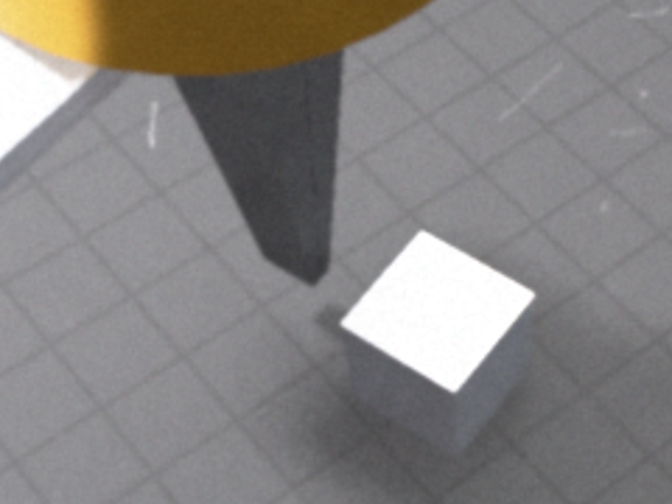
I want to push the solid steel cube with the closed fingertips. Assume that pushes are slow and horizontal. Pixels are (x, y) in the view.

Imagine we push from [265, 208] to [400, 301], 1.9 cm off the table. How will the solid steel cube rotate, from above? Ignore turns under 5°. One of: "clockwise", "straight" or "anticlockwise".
straight
